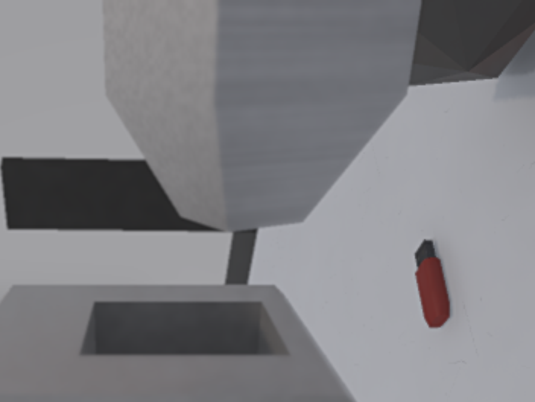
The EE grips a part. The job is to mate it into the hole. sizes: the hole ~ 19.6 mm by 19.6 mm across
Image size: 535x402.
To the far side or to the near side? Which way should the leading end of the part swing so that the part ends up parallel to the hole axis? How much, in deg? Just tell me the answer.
2° to the near side
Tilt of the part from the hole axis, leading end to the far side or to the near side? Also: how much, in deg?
2° to the far side
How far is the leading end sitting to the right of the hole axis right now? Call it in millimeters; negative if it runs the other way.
5.5
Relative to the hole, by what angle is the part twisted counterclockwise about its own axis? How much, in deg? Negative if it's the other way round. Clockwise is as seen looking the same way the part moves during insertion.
28
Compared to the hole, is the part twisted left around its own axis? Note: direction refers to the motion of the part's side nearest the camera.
no
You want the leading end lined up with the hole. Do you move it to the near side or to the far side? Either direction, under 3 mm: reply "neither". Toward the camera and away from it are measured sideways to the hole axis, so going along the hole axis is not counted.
neither
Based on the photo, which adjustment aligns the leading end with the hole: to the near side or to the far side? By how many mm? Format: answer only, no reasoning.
2.1 mm to the far side
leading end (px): (240, 219)
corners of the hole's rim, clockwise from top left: (94, 301), (261, 301), (291, 355), (79, 355)
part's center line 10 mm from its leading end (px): (247, 100)
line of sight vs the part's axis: 79°
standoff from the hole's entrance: 11.0 mm
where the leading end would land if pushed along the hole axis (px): (233, 332)
